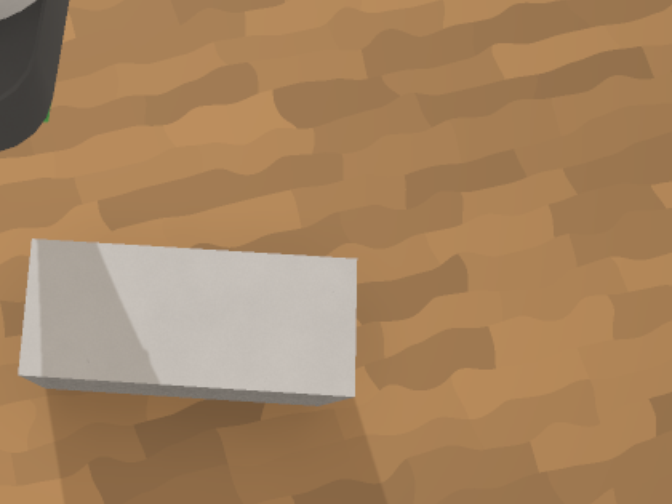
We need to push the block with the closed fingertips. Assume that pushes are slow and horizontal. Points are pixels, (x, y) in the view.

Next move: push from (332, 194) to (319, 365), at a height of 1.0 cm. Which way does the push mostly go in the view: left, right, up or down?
down

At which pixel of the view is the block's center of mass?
(187, 329)

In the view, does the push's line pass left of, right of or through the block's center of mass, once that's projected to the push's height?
Right of it

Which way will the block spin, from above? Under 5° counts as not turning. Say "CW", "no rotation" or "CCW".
CW
